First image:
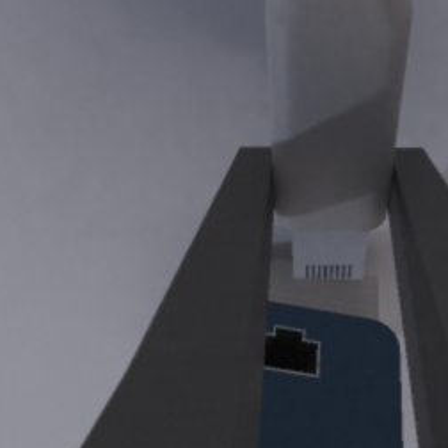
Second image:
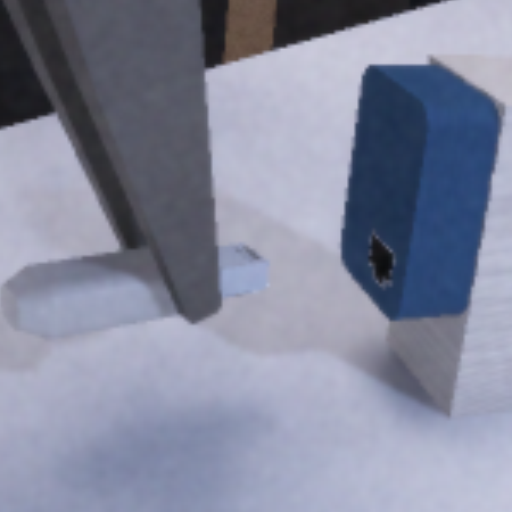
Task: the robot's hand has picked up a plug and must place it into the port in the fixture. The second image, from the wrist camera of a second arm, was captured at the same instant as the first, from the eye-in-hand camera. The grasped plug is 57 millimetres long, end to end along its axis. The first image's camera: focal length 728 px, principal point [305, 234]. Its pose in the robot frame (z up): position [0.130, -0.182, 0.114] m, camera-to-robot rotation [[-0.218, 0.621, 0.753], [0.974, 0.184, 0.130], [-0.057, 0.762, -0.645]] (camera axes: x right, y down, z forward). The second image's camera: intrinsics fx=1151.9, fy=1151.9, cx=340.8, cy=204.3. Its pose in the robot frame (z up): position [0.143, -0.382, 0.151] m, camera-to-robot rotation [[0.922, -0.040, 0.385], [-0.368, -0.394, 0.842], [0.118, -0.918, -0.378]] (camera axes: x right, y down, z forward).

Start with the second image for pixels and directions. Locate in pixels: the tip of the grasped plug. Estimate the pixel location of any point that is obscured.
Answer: [255, 265]
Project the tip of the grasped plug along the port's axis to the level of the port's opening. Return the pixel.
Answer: [379, 257]
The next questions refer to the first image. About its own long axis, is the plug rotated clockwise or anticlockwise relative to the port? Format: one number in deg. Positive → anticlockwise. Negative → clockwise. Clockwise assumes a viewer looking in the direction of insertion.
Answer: 3
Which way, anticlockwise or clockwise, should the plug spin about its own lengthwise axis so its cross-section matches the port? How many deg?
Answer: 3° clockwise
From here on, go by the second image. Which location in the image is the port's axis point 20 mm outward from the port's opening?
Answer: [301, 263]
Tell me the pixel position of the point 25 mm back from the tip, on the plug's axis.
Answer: [154, 282]
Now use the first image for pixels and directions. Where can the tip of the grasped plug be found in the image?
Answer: [327, 263]
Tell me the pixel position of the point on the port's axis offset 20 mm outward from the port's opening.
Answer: [309, 299]
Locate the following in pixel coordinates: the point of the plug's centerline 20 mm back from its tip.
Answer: [331, 181]
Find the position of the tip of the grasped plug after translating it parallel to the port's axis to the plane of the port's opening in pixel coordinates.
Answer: [291, 354]
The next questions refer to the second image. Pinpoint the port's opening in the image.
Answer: [381, 258]
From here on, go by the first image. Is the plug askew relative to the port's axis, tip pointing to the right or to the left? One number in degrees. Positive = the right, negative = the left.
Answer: 12
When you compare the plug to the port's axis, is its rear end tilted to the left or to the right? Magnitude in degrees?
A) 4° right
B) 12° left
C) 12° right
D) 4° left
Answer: B
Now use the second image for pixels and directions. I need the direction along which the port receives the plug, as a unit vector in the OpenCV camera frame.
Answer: [0.92, -0.04, 0.38]
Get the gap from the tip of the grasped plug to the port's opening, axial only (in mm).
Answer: 30.9
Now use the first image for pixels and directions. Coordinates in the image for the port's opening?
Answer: [287, 354]
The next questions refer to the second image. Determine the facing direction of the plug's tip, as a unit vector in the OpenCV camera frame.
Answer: [0.82, -0.12, 0.56]
